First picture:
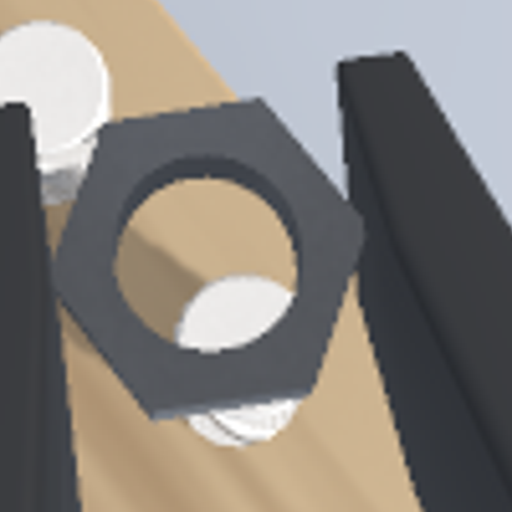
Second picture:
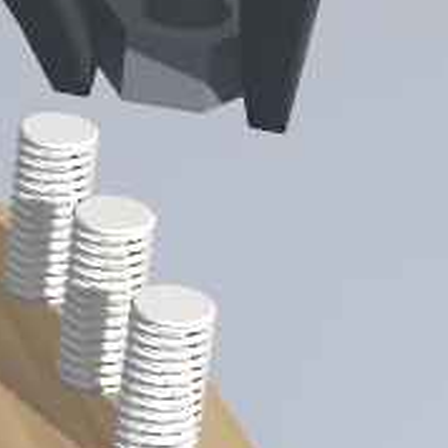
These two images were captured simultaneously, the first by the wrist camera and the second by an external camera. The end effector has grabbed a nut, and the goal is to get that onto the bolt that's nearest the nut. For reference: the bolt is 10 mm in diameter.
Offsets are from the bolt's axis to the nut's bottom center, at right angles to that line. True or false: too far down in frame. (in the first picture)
False
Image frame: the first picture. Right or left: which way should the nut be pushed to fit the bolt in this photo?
It should be pushed to the right.
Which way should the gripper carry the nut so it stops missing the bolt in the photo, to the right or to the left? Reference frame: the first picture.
It should carry it to the right.
